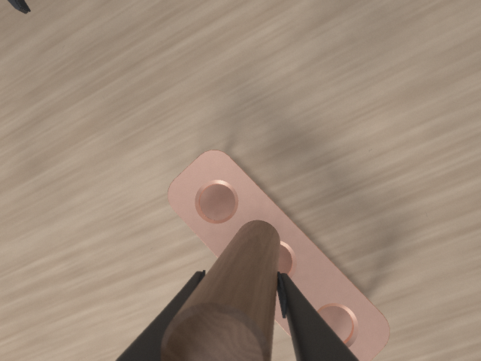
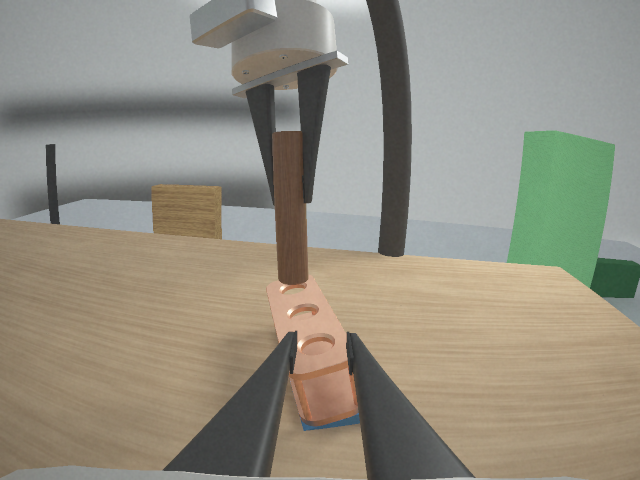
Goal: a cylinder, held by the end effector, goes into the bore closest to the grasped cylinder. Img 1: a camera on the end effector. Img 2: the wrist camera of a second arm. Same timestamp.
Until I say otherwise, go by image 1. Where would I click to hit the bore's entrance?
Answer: [274, 262]
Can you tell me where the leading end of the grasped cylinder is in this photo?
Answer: [258, 241]
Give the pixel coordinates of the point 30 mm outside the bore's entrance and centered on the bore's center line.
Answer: [277, 269]
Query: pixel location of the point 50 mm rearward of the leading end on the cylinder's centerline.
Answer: [246, 273]
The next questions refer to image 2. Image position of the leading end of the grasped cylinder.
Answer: [293, 280]
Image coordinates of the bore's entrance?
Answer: [302, 311]
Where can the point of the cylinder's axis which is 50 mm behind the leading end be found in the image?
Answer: [290, 210]
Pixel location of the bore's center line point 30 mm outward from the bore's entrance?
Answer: [295, 277]
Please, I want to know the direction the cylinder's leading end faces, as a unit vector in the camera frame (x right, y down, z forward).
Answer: [0.02, 0.97, 0.22]
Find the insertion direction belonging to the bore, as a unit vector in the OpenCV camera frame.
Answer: [0.18, 0.93, 0.31]
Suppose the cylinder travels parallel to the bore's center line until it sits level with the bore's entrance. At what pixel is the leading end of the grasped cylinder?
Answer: [303, 322]
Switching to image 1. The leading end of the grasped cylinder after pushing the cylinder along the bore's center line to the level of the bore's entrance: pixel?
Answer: [257, 238]
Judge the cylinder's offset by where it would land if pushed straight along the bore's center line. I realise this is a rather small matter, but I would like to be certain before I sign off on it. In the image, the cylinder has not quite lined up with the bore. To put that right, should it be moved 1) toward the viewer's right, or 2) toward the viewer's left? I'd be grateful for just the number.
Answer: 1
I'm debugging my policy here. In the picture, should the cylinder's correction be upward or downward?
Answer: Downward
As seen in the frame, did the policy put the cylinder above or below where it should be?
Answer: Above
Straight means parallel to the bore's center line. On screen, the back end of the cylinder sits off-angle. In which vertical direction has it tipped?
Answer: Down
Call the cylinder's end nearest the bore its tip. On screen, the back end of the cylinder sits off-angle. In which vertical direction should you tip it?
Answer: Up
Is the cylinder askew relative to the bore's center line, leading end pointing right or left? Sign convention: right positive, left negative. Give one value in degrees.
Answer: 5
